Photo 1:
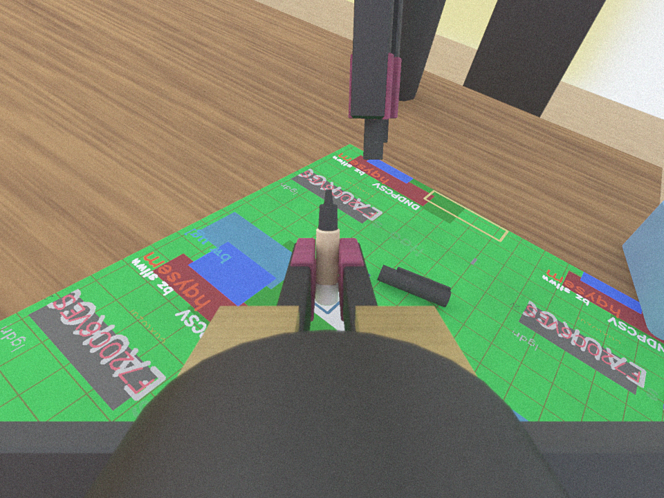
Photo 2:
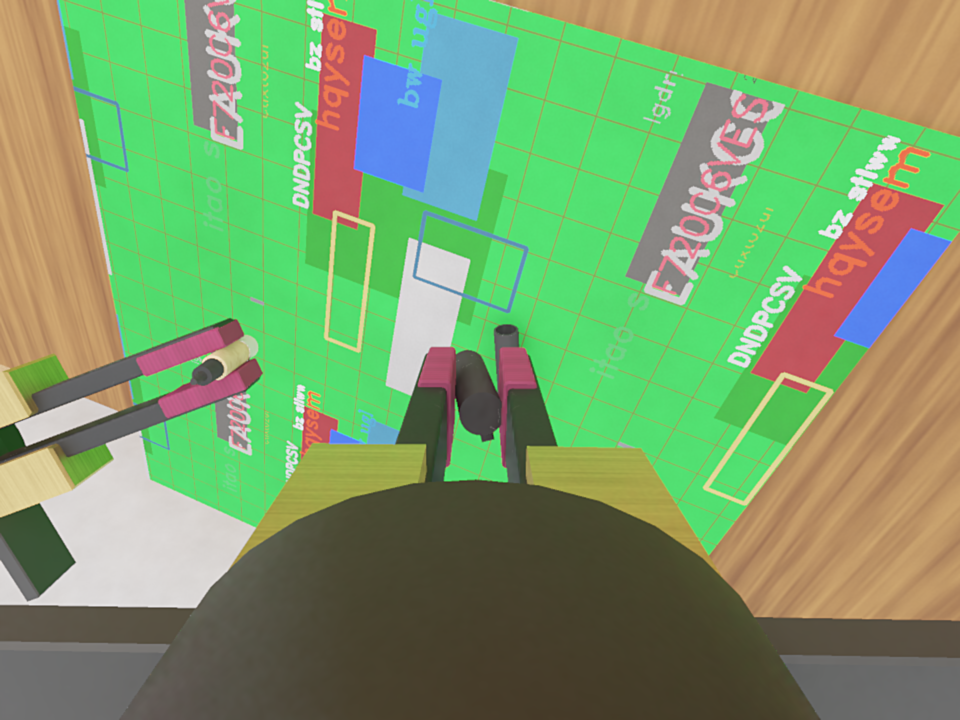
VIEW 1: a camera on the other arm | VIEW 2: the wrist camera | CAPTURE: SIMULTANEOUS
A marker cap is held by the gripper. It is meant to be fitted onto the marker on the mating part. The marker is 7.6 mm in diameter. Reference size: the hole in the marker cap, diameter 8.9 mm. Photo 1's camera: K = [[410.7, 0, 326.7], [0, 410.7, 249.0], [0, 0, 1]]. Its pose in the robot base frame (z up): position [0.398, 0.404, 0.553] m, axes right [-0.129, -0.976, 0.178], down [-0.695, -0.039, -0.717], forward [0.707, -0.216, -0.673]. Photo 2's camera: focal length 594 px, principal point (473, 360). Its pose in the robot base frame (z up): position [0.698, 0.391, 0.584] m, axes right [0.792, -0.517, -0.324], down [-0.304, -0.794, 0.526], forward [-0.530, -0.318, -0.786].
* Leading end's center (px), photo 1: (372, 159)
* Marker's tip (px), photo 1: (328, 189)
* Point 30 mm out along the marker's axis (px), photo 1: (330, 104)
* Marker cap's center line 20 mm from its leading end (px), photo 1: (374, 123)
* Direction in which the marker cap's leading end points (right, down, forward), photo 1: [-0.02, 0.97, 0.24]
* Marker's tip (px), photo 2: (193, 381)
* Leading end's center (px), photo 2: (467, 366)
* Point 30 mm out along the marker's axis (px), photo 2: (142, 415)
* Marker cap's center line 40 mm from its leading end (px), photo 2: (479, 405)
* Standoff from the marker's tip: 0.7 mm
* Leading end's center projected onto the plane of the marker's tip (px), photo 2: (467, 365)
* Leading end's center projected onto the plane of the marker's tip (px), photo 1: (372, 160)

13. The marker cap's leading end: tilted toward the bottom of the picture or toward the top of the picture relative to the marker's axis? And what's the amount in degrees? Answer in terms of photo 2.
Down, 2.1°

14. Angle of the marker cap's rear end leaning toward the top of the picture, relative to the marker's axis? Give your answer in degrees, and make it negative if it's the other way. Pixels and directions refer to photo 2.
+2.1

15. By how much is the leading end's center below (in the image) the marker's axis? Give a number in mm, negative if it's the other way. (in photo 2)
-5.7

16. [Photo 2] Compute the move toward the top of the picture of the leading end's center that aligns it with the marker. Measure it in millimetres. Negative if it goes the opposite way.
-5.7

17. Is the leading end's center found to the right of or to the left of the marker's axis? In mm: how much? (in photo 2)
Right, 89.1 mm

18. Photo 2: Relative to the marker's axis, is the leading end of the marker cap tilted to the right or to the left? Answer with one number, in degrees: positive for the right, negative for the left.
-5.5
